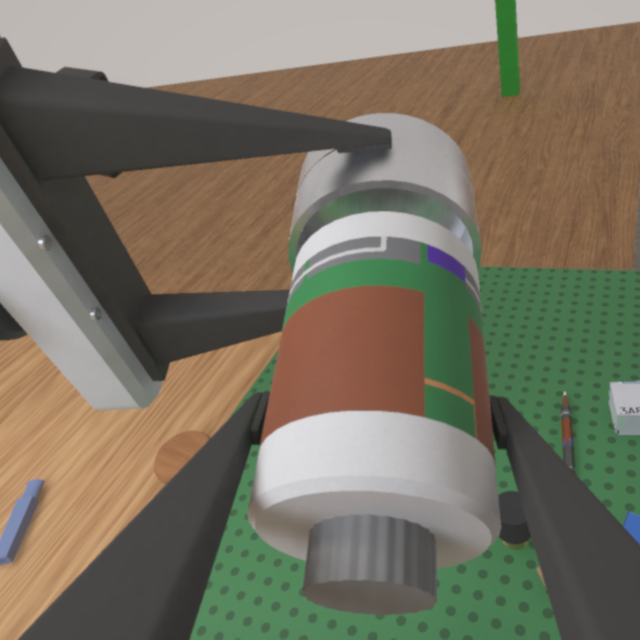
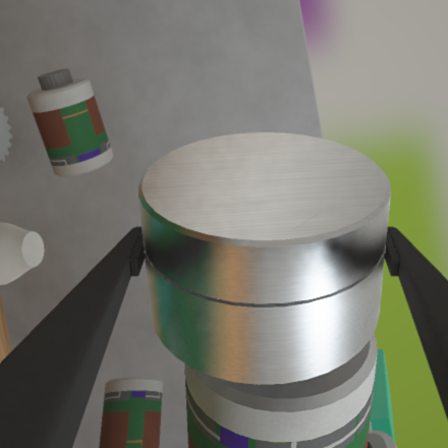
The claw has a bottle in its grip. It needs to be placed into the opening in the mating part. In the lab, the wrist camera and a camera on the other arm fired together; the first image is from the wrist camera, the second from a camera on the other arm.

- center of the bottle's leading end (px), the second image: (280, 328)
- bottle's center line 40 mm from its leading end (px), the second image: (276, 435)
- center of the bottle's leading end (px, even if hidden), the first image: (385, 277)
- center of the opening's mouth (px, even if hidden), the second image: (264, 295)
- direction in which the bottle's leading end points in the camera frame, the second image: [0.02, -0.94, -0.34]
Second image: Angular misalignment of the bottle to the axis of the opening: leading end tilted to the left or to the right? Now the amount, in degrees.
right, 1.0 degrees
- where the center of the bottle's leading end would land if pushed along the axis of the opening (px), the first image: (385, 249)
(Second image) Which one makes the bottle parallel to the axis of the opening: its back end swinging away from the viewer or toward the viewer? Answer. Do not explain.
away
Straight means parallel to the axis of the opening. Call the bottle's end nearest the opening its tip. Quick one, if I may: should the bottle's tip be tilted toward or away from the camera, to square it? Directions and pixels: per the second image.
Toward
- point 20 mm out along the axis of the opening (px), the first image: (383, 307)
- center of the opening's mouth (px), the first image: (384, 259)
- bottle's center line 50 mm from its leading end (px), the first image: (378, 427)
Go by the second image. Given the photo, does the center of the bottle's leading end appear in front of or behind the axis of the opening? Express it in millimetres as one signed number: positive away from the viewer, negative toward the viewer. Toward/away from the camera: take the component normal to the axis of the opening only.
0.9
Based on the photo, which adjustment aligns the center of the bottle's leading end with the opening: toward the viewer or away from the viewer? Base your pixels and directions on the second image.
toward
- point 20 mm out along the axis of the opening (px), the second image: (265, 353)
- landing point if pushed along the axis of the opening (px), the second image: (280, 293)
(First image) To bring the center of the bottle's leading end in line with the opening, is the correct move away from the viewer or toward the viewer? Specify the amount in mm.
away, 4.4 mm
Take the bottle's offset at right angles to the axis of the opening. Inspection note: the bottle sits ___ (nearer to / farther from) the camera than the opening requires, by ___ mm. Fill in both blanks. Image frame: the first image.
Nearer to, 4.4 mm
